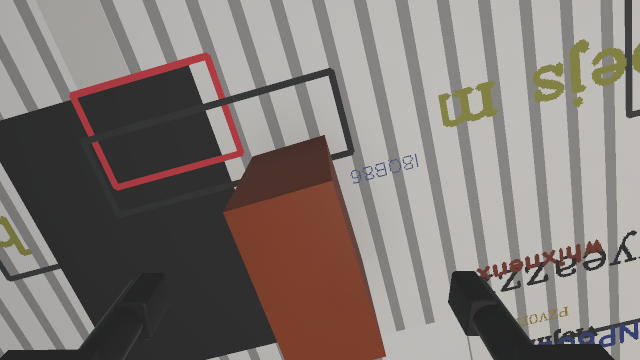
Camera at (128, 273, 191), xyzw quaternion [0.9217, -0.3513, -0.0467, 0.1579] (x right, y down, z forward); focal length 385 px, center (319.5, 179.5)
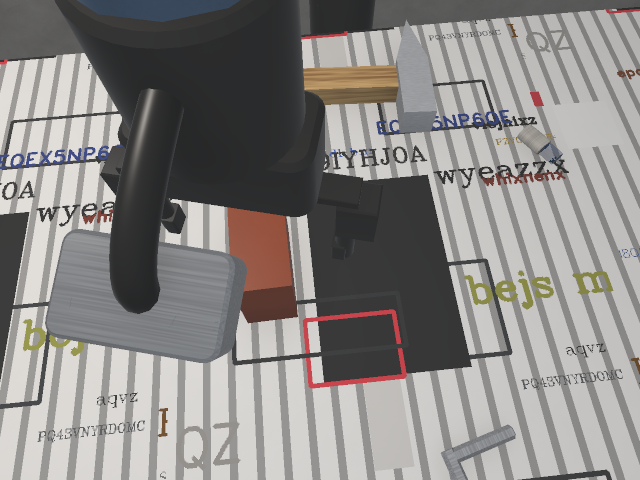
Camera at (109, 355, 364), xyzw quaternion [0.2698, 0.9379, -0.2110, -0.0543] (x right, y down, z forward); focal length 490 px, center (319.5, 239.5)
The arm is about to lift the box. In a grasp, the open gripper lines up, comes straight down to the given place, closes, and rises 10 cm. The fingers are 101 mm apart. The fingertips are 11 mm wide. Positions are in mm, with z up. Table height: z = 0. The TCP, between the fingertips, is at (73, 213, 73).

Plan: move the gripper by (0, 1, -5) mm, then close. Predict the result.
It's held firmly, and lifts cleanly.
